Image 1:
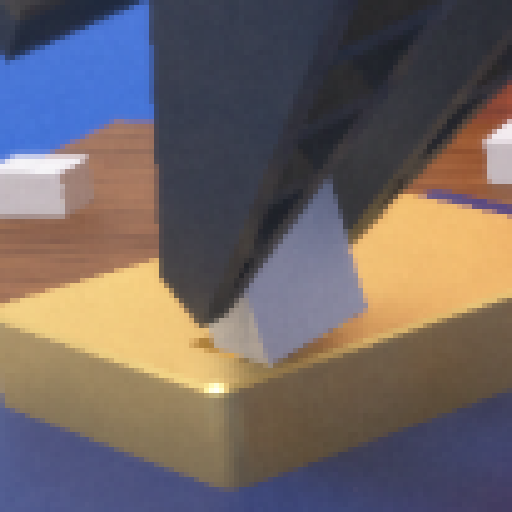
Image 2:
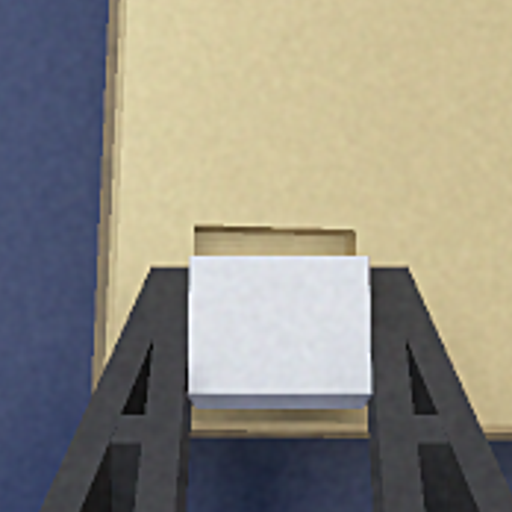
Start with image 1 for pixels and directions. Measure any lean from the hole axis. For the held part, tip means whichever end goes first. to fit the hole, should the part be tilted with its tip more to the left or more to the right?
left
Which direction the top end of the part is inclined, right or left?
It is inclined to the left.
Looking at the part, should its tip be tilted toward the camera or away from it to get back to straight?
toward
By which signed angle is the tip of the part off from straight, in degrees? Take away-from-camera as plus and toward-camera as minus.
+6°
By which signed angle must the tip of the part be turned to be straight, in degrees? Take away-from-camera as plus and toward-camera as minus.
-6°
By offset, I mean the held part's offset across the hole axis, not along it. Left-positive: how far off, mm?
-3 mm
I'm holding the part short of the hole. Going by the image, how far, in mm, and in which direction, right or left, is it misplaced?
3 mm, right
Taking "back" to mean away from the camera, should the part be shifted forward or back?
back
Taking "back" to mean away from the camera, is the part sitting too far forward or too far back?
too far forward
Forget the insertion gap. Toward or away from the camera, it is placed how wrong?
Too much toward the camera
